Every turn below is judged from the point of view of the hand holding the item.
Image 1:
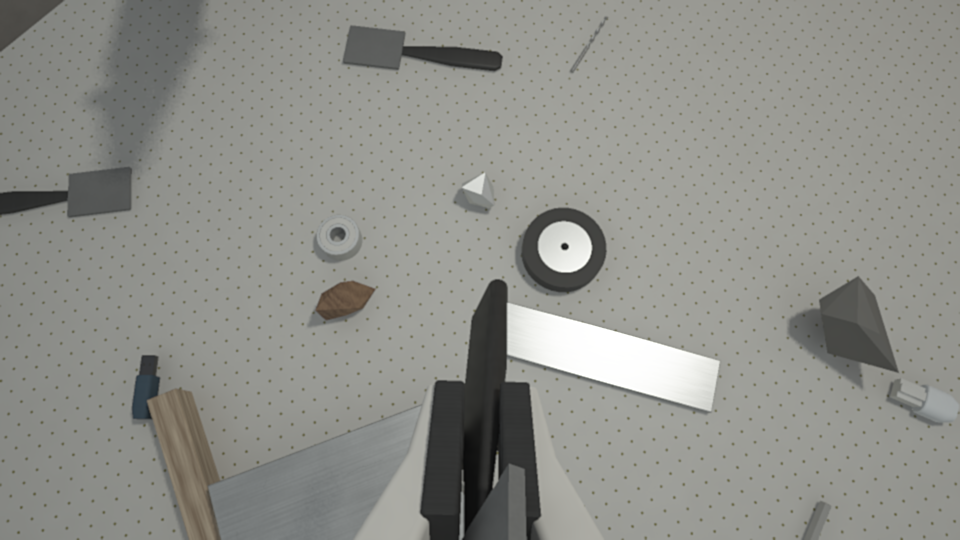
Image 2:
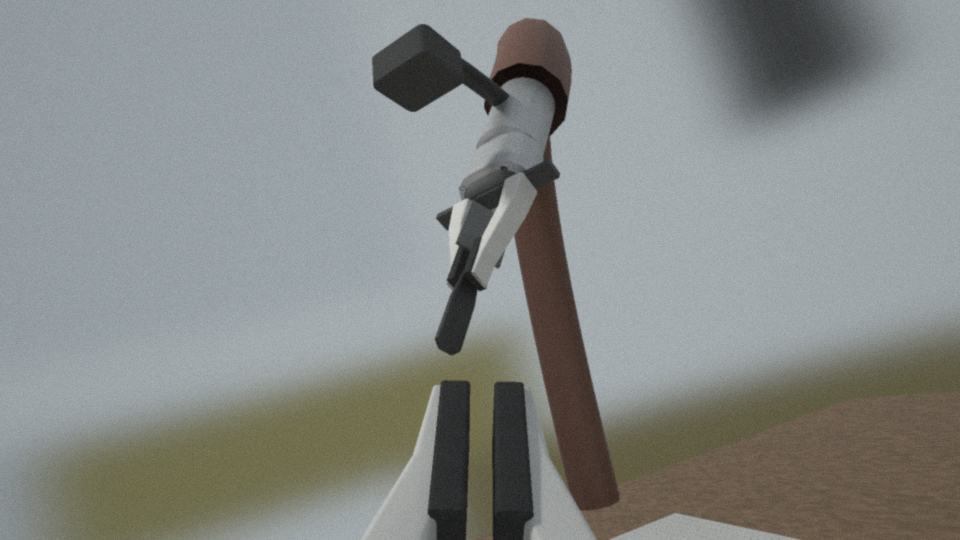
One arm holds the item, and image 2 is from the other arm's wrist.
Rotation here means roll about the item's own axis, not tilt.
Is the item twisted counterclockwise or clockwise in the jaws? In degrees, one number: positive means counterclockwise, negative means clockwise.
-22
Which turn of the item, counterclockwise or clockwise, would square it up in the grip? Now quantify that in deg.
Counterclockwise, 22°
